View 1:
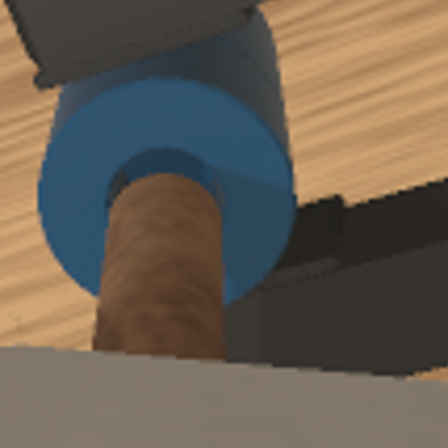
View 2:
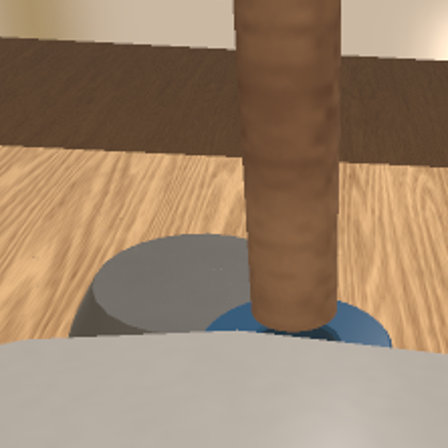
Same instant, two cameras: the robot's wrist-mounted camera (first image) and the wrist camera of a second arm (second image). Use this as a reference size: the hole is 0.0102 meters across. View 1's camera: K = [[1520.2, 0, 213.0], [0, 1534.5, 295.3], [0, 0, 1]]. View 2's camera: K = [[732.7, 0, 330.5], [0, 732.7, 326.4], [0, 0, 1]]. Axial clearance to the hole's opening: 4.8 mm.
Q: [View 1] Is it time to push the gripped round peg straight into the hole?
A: Yes. It's lined up and straight, so slide it straight in.
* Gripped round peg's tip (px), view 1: (165, 226)
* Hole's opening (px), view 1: (167, 204)
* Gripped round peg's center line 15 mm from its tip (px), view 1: (161, 306)
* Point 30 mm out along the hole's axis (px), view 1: (158, 372)
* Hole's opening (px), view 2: (294, 342)
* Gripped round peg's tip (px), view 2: (294, 308)
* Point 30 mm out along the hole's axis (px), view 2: (289, 86)
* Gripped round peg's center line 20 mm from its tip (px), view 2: (290, 139)
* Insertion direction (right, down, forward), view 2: [-0.01, 0.84, 0.54]
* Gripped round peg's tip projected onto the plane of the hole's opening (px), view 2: (295, 342)
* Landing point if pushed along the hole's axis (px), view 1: (166, 204)
